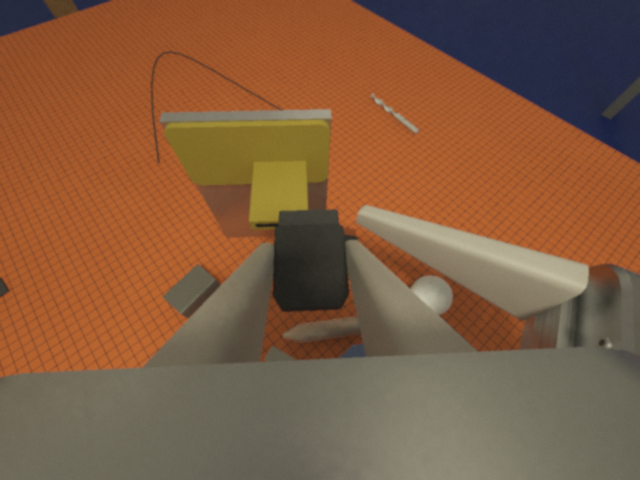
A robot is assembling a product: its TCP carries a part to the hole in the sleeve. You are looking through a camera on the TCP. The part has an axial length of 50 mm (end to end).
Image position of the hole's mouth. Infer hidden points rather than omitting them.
(279, 224)
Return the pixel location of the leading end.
(308, 211)
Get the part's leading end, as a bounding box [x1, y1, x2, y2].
[278, 208, 337, 214]
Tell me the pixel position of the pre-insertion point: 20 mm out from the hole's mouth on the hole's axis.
(278, 252)
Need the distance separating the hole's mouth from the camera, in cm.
19.0 cm
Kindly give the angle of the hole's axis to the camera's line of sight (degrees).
59°
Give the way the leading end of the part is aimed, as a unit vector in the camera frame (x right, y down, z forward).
[-0.04, -0.89, 0.46]
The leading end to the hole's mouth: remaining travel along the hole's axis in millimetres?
15 mm
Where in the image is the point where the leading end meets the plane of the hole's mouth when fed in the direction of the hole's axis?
(307, 188)
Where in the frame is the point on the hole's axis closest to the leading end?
(278, 245)
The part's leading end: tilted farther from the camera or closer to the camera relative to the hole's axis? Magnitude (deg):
0°
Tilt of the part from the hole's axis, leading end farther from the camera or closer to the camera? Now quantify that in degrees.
0°
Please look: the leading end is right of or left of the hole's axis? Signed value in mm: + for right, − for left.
17
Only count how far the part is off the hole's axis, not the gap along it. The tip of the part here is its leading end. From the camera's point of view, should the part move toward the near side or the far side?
Toward the far side.
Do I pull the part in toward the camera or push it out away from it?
Push it out away from the camera, 38 mm.
